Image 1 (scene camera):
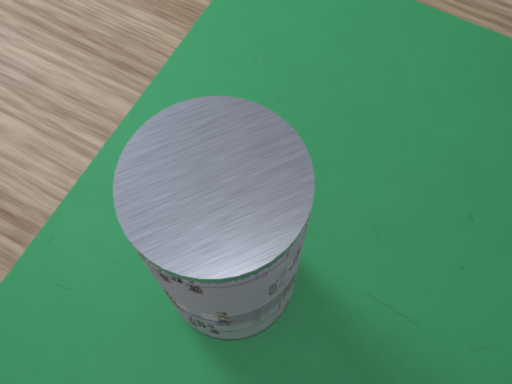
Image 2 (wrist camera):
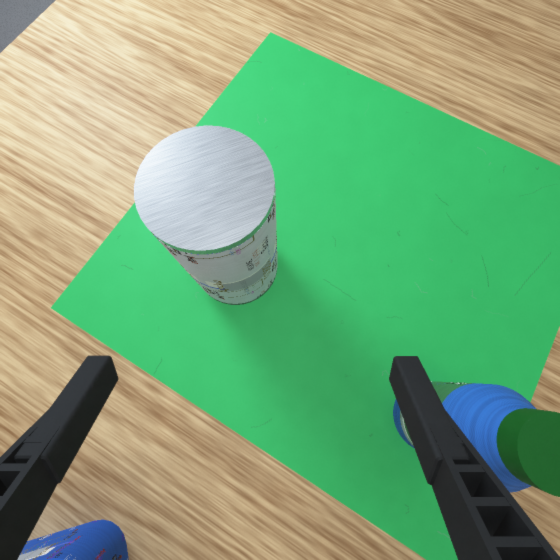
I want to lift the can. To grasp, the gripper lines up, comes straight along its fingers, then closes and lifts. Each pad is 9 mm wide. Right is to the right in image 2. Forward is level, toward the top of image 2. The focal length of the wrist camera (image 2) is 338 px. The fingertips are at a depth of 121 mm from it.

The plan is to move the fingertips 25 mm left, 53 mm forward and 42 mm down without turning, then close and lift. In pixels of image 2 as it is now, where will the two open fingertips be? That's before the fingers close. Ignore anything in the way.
(120, 263) and (308, 263)

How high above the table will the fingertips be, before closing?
96 mm

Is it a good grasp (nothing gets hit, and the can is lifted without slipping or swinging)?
No.

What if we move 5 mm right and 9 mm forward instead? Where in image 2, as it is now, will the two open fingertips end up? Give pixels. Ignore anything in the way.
(132, 343) and (402, 343)

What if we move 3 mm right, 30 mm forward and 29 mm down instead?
(160, 302) and (372, 302)

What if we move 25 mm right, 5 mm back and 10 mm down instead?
(191, 380) and (448, 380)

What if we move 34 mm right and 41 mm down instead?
(228, 369) and (436, 369)

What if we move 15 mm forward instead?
(121, 324) and (387, 325)

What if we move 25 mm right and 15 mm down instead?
(196, 368) and (442, 368)

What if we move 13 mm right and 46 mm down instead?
(187, 369) and (388, 369)
